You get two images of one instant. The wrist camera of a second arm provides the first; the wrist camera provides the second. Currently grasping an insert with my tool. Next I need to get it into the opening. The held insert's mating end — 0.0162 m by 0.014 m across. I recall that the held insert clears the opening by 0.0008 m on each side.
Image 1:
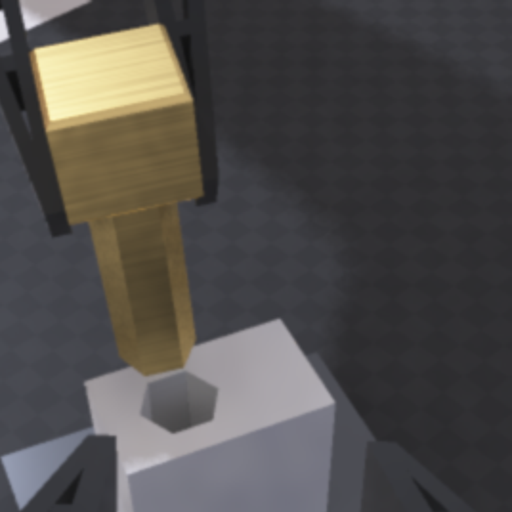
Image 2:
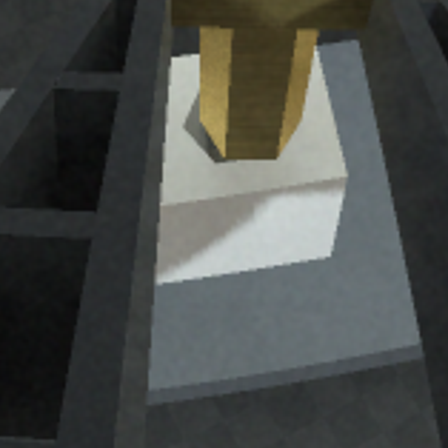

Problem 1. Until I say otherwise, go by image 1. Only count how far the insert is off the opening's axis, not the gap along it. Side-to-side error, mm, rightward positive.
-3.3 mm
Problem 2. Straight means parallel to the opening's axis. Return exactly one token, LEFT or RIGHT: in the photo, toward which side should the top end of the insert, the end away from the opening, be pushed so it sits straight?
RIGHT
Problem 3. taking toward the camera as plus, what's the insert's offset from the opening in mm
-5.5 mm
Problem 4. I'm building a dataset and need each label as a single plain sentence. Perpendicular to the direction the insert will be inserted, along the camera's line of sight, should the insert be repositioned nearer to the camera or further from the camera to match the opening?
It should be repositioned nearer to the camera.
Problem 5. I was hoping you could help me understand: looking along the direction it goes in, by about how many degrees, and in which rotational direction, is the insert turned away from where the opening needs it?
10° clockwise
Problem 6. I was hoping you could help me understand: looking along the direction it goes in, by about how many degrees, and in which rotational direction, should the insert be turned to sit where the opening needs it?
10° counterclockwise
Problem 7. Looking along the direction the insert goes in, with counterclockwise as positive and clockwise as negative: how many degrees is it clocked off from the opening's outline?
-10°
